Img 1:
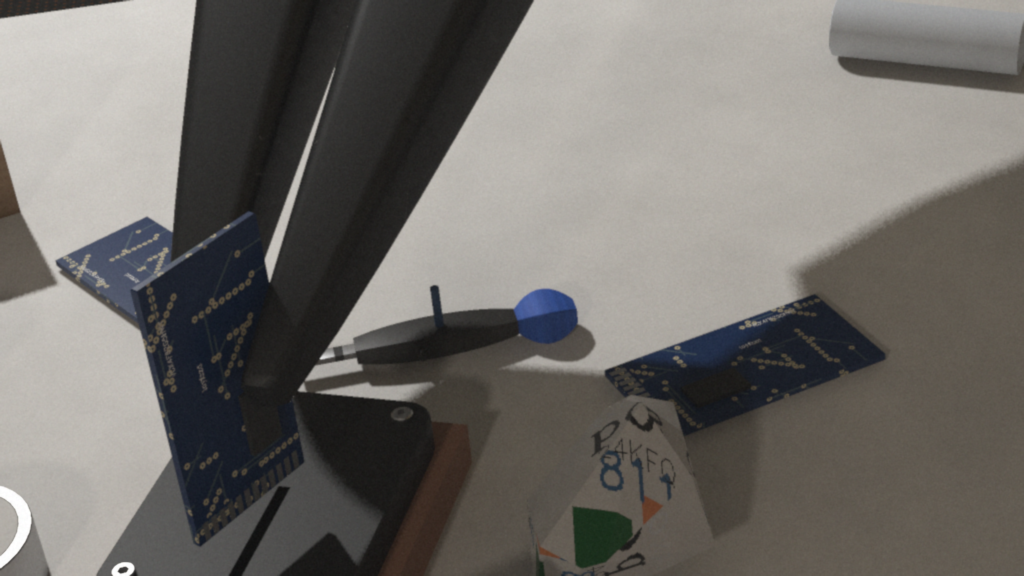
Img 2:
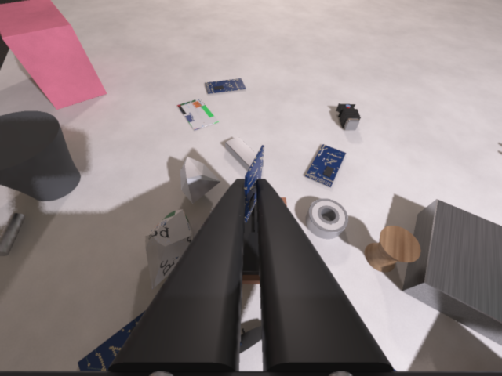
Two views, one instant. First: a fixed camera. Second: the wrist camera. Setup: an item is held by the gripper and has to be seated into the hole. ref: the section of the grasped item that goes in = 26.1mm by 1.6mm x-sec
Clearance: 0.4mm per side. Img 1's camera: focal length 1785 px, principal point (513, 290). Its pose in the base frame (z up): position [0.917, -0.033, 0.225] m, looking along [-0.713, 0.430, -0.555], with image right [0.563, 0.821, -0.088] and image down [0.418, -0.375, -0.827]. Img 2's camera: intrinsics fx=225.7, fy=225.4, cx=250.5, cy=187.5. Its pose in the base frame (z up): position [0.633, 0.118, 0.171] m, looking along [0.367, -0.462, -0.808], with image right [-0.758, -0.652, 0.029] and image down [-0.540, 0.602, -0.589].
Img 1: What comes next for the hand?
Roll the item 22° counterclockwise, as seen from its tail end. Move the item 1.9 mm away from the camera. Then guide it straight in.

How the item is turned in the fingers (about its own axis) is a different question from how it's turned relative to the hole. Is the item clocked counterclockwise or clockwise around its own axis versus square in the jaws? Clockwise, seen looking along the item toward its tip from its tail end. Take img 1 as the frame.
Clockwise
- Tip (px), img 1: (250, 502)
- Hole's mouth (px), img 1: (257, 535)
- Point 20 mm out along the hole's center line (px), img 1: (237, 447)
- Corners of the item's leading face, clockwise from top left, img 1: (193, 544), (298, 460), (304, 463), (200, 548)
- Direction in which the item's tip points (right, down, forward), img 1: [0.09, 0.83, 0.55]
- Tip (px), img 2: (252, 208)
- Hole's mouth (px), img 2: (253, 216)
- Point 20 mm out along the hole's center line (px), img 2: (254, 202)
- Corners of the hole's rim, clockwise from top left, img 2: (251, 201), (254, 201), (254, 232), (251, 232)
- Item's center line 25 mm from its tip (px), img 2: (253, 188)
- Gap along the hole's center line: 9.1 mm
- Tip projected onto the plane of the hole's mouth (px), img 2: (251, 214)
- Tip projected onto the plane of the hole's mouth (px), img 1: (259, 542)

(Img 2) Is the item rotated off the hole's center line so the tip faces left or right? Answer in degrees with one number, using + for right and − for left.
0

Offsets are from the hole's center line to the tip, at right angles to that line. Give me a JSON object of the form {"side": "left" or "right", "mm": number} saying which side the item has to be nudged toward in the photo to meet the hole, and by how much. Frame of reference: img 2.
{"side": "right", "mm": 1.1}

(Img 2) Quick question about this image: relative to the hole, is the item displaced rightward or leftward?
It's displaced leftward.
